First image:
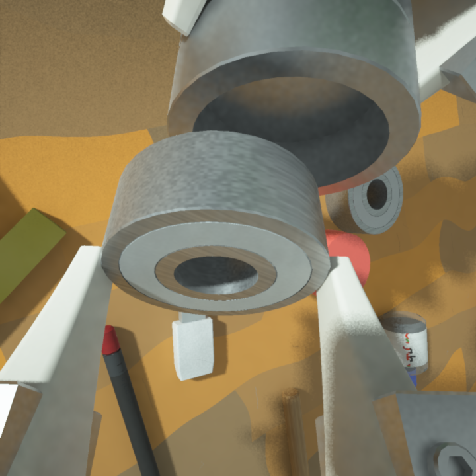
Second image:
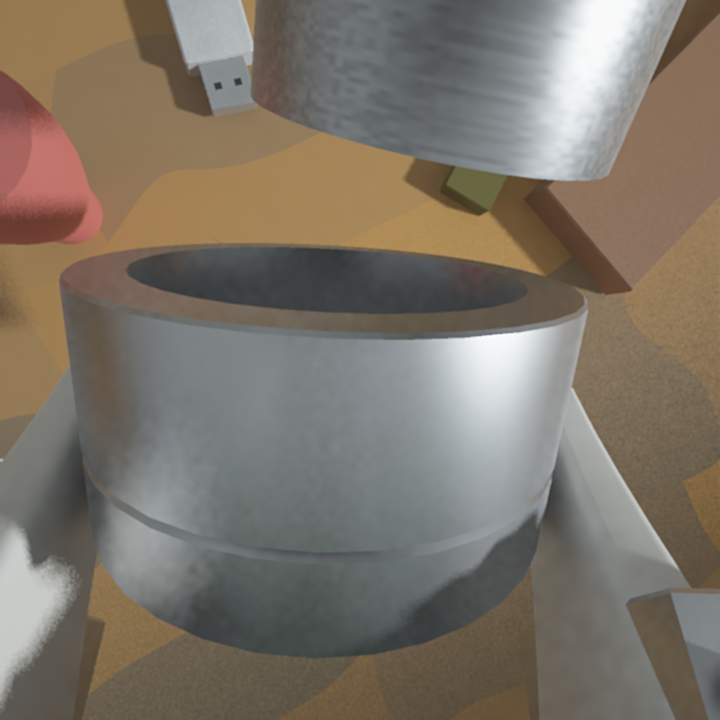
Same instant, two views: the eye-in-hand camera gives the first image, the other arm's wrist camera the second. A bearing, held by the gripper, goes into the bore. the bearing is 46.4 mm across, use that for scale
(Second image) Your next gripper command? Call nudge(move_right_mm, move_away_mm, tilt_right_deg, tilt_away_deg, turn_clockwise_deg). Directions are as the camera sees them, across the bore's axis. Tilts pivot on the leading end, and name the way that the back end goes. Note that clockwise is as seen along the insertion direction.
nudge(-11.2, -10.2, -8, 15, 0)
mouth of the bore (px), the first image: [285, 148]
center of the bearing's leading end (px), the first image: [219, 210]
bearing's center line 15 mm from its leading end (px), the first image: [216, 266]
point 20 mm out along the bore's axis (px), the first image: [282, 223]
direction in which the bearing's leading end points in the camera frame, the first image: [0.01, -0.84, 0.54]
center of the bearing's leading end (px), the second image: [429, 125]
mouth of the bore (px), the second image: [331, 269]
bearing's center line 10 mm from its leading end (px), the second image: [450, 36]
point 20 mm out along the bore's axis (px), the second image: [339, 90]
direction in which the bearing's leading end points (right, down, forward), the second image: [-0.17, 0.82, 0.55]
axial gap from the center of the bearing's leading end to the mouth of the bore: 18.1 mm
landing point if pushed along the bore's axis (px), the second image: [415, 264]
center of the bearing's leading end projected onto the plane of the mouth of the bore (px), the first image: [225, 144]
